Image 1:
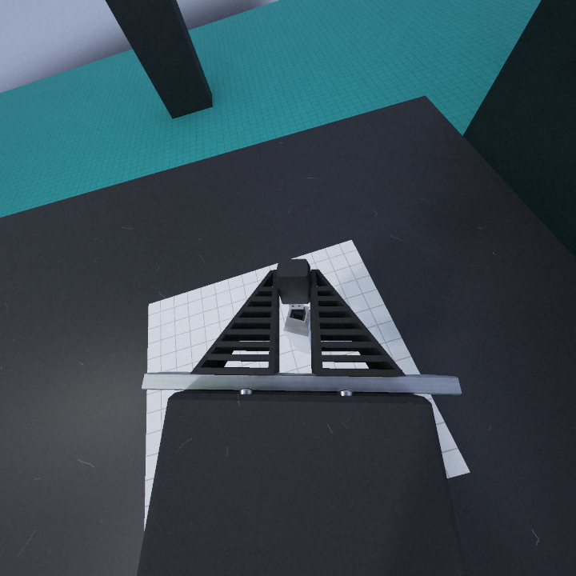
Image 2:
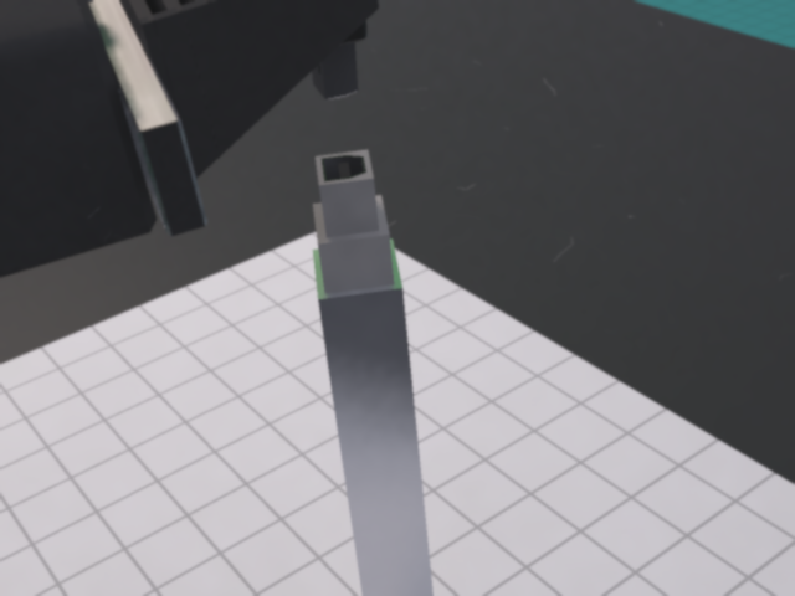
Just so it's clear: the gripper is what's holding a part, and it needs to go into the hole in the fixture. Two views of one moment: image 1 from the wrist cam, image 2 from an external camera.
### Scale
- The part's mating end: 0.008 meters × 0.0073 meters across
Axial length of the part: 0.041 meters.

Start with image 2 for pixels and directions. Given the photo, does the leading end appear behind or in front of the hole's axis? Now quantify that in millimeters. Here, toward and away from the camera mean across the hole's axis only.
1.1 mm behind
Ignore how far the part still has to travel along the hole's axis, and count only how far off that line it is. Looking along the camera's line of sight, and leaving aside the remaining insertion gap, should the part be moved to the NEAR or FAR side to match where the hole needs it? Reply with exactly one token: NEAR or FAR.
NEAR
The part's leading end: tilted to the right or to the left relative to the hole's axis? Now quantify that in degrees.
2° left
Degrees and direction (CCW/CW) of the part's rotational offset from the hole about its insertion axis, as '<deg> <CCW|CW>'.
14 CCW
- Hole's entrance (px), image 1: (298, 312)
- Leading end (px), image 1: (296, 303)
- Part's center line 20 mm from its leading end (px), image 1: (294, 289)
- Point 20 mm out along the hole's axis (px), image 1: (298, 303)
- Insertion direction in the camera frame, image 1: [0.07, 0.38, 0.92]
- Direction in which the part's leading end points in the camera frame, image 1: [0.09, 0.42, 0.90]
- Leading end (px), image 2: (336, 89)
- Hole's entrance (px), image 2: (343, 167)
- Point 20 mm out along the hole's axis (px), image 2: (333, 80)
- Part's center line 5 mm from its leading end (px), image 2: (334, 66)
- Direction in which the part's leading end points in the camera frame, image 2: [0.04, 0.81, 0.58]
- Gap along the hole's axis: 17.3 mm
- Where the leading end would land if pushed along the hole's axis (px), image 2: (345, 164)
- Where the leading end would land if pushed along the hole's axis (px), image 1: (296, 311)
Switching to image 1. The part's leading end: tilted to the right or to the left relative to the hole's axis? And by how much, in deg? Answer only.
1° right
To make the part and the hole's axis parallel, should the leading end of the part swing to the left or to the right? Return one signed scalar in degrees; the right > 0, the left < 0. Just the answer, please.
-1
